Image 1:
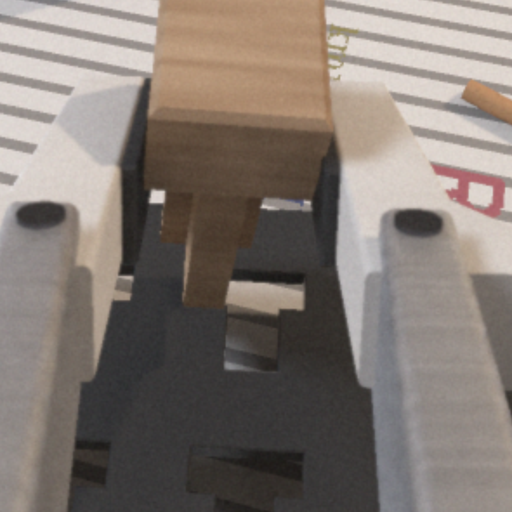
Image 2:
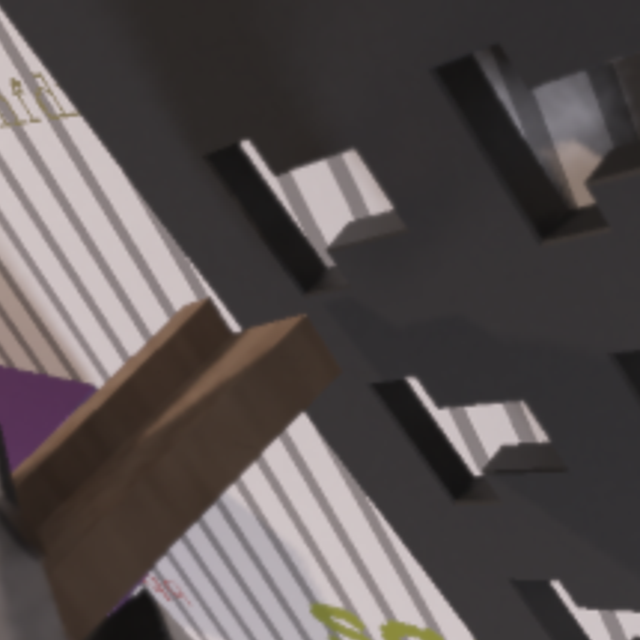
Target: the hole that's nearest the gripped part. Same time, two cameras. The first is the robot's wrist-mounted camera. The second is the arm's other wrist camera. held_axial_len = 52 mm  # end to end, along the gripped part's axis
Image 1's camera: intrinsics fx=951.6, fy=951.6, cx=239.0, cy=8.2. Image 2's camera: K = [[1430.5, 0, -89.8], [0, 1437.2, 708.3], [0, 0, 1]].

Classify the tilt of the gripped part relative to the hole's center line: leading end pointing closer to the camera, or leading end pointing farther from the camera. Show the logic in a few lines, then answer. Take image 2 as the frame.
If it were straight, the gripped part would be seen about 60° from end-on
It's seen about 57° from end-on
Its back end leans 60 - 57 = 3° closer to the camera, so its leading end points farther from the camera
Answer: Farther

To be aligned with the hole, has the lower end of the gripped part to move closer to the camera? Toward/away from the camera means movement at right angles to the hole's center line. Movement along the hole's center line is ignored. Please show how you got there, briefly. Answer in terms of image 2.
Image 2: leading end at [272, 354], hole at [313, 211]
Image 1: leading end at [205, 263], hole at [252, 318]
Let g be the gap along the axis, d the offset away from image 2's camera, and s the offset to the right in image 2
s ≈ 5.4 mm
In image 2 it looks 11.4 mm out along the axis: 0.82 g + 0.57 d - 0.01 s = 11.4
In image 1 it looks 7.6 mm out along the axis: 0.43 g + 0.82 d - 0.38 s = 7.6
Solving: g = 9.1 mm, d = 7.0 mm
Answer: Yes

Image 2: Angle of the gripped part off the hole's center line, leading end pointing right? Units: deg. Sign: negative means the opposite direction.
5
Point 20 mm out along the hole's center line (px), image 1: [256, 256]
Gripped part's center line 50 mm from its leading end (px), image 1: [240, 61]
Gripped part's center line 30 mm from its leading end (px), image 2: [56, 573]
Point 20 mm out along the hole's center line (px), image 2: [178, 372]
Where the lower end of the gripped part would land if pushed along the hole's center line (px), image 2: [329, 286]
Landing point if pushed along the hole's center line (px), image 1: [205, 290]

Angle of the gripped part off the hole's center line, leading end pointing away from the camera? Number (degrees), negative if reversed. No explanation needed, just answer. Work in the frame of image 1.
1

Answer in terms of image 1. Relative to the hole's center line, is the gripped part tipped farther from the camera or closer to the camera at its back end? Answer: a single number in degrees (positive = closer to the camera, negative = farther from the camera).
1
